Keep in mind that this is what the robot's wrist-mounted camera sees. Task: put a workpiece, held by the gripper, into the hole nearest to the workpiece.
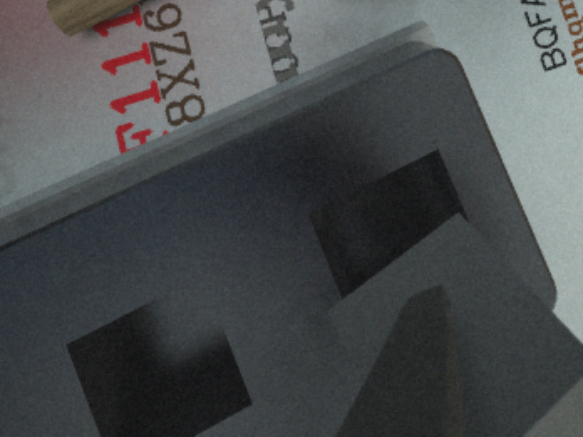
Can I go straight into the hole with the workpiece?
No. Tilt the workpiece's back end 15 deg left and 22 deg toward the camera, pivoting on its leading end. Turn it 2 deg clockwise, as seen from its back end. Move the workpiece 7.1 mm toward the camera. Then guide it straight in.
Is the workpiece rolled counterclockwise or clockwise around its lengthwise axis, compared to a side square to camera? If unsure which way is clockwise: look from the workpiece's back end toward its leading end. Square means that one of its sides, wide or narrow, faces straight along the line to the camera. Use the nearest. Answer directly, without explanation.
Clockwise
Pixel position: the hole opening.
(402, 247)
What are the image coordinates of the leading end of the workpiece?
(419, 311)
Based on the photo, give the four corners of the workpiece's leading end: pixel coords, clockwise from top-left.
(327, 310), (458, 212), (495, 311), (380, 412)
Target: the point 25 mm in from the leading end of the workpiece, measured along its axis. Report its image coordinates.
(489, 415)
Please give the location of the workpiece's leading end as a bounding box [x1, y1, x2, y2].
[327, 212, 495, 412]
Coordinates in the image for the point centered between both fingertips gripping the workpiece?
(480, 409)
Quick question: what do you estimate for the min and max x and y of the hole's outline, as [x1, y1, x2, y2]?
[307, 148, 493, 352]
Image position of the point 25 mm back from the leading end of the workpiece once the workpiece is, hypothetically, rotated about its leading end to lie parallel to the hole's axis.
(440, 387)
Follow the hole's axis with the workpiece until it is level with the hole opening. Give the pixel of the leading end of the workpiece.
(410, 278)
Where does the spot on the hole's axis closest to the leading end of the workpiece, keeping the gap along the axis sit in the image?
(410, 276)
